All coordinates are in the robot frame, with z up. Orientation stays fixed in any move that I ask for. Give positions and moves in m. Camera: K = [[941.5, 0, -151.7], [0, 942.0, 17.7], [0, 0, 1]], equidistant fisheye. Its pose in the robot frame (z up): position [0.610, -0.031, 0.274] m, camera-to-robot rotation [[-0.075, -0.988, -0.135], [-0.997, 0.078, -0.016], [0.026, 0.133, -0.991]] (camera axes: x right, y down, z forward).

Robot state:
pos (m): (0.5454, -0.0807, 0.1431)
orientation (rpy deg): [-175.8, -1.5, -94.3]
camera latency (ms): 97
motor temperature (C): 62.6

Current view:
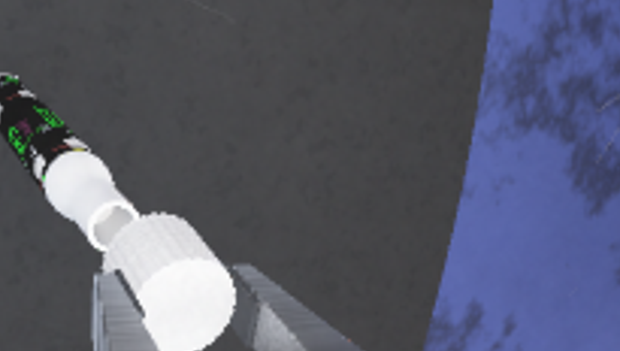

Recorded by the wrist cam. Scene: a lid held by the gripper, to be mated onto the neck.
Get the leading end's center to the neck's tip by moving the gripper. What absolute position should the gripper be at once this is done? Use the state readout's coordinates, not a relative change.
(0.5448, -0.0796, 0.1247)
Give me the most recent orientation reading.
[-175.8, -1.5, -94.3]
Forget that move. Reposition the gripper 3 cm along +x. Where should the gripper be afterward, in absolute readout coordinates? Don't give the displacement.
(0.5754, -0.0807, 0.1431)
